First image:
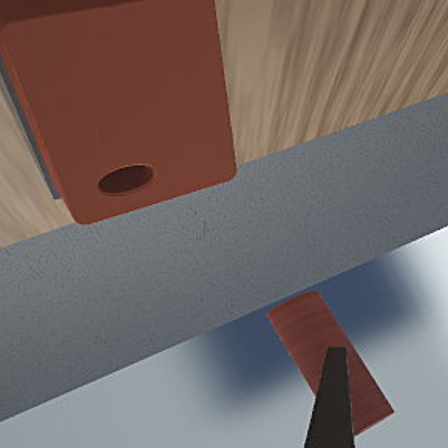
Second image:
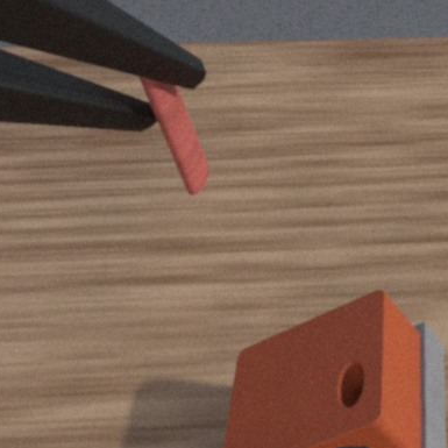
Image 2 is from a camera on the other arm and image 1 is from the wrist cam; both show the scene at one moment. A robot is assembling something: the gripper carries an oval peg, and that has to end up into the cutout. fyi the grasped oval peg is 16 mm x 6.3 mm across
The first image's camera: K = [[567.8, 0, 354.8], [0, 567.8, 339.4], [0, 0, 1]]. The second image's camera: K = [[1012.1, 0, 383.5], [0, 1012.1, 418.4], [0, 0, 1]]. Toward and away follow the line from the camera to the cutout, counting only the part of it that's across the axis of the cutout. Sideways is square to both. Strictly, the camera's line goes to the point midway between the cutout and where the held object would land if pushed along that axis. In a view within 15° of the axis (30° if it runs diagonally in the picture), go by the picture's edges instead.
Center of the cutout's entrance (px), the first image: (127, 180)
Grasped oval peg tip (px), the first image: (292, 302)
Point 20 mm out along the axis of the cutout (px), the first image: (149, 211)
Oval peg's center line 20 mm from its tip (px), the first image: (331, 364)
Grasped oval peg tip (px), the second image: (197, 177)
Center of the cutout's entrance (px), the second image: (351, 383)
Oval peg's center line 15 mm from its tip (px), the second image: (179, 131)
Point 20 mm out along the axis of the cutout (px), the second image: (315, 346)
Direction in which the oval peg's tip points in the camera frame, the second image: [0.20, 0.64, 0.75]
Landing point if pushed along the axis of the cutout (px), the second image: (351, 344)
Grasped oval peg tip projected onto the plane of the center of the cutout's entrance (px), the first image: (178, 164)

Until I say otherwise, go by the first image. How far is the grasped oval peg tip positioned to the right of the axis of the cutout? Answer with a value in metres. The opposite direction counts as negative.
0.017

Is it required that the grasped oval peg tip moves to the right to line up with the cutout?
No

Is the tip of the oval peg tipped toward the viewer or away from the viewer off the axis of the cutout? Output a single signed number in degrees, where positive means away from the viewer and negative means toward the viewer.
-19

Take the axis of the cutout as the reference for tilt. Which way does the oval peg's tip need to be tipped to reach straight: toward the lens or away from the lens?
Away from the lens, by 19°.

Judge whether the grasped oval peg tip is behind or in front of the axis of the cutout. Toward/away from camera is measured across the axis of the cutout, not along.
Behind

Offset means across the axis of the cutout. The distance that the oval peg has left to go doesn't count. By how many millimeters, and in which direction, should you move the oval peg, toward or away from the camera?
6 mm toward the camera
